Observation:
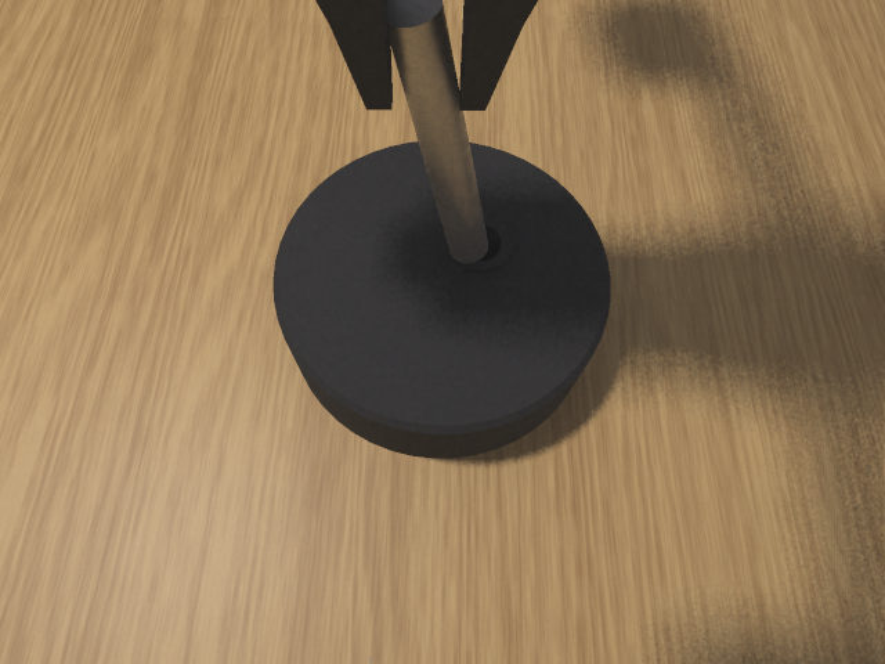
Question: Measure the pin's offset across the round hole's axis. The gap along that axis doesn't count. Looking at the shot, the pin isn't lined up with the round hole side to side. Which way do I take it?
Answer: Right
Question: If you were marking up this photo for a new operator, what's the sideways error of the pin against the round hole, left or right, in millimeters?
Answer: Left, 3.0 mm
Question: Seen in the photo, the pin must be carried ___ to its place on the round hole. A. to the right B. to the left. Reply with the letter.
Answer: A
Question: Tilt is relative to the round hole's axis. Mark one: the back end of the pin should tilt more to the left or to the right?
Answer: right
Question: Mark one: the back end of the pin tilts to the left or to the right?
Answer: left
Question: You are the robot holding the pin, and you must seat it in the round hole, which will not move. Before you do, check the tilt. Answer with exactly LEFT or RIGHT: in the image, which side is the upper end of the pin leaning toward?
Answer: LEFT
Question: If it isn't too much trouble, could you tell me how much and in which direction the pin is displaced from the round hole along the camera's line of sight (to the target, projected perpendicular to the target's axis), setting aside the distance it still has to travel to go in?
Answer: 3.7 mm toward the camera
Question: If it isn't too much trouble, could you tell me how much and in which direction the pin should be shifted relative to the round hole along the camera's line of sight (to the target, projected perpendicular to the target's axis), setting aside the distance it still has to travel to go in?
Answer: 3.7 mm away from the camera
